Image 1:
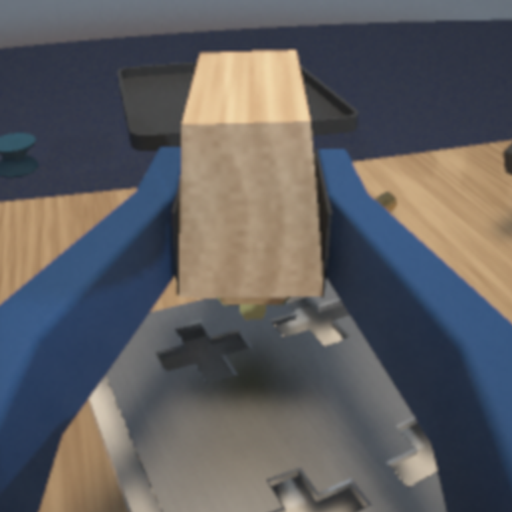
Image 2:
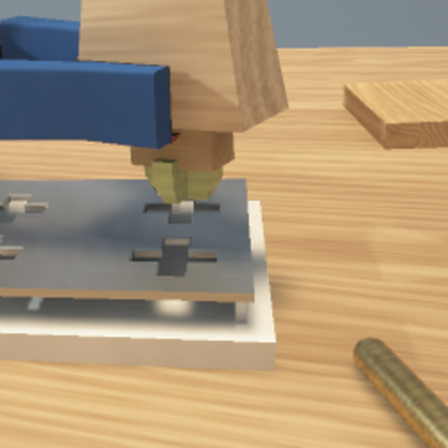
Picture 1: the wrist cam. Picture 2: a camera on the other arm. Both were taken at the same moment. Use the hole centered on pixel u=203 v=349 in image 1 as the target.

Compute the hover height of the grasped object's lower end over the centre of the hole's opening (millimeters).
11.4 mm

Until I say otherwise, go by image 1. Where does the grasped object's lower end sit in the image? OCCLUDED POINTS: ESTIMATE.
[254, 299]

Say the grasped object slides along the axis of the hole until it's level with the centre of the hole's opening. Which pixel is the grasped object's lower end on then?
[253, 329]

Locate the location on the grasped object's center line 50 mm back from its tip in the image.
[249, 144]

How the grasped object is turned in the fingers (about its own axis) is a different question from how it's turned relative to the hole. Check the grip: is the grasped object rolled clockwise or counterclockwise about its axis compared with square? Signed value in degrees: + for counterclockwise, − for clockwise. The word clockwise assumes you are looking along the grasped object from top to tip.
0

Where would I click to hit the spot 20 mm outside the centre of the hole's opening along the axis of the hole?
[202, 295]

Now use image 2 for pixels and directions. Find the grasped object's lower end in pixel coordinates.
[184, 195]

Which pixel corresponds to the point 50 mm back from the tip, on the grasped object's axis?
[174, 38]

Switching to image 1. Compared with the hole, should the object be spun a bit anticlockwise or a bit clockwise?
anticlockwise

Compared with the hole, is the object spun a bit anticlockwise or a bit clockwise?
clockwise

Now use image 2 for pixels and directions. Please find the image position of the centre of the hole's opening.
[181, 208]

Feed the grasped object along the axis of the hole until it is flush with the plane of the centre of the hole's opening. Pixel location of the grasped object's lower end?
[185, 228]

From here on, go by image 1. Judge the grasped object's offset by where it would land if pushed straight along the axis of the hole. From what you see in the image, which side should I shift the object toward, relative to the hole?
The left

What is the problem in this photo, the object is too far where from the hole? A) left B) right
B

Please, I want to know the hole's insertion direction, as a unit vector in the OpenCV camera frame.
[0.01, 0.93, 0.37]

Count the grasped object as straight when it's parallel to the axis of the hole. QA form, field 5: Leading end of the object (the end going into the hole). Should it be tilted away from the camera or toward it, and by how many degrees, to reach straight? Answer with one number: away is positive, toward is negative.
-4°

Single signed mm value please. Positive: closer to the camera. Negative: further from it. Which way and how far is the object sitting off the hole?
-8.9

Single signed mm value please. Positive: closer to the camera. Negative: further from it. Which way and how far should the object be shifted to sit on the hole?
8.9

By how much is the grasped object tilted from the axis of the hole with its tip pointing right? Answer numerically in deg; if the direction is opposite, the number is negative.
2

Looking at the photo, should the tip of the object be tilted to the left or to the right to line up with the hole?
To the left.

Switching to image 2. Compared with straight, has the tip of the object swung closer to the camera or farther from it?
closer

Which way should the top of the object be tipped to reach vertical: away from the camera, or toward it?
toward
